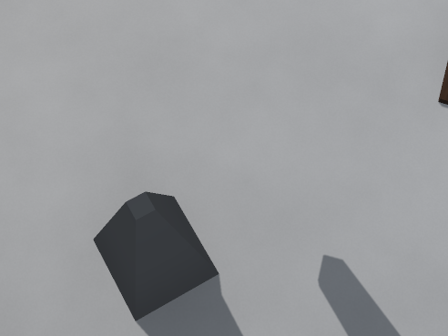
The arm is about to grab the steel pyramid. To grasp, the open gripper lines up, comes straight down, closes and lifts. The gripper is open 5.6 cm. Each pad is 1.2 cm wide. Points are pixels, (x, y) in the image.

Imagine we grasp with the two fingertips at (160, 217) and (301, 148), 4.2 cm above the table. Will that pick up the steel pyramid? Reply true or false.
false
